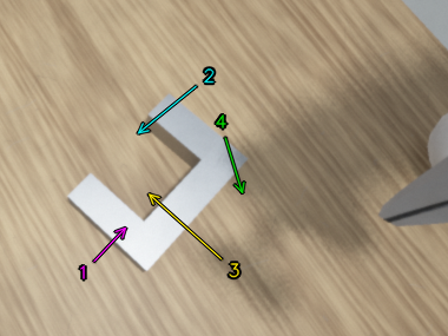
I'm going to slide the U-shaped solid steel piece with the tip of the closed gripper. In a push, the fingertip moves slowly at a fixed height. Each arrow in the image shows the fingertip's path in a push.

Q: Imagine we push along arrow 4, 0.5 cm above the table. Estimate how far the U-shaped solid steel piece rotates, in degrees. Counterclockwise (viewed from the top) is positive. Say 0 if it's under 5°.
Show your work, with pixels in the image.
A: The push goes from [225, 137] to [242, 192].
In the image, it goes mostly down.
The center of mass is at [163, 188].
The push's line passes right of the center of mass.
Pushing down, right of the center of mass, turns it clockwise.
Answer: -16
